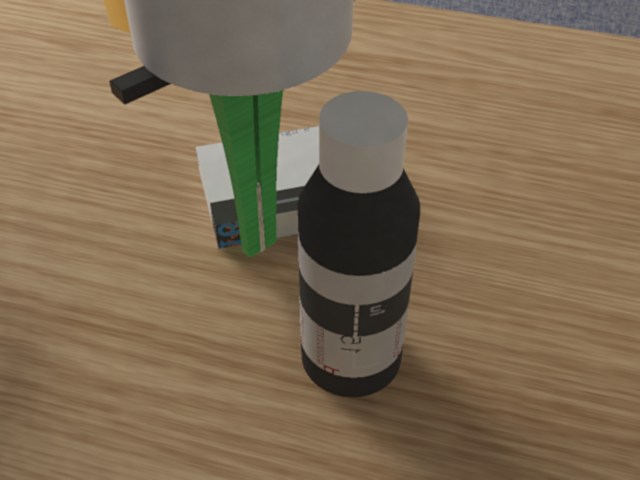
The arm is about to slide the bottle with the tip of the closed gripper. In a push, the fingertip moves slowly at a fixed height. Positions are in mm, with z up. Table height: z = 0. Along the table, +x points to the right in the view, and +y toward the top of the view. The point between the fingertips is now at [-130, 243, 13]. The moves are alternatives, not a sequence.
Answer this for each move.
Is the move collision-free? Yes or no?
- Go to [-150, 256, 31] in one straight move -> Yes
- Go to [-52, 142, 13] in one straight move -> No
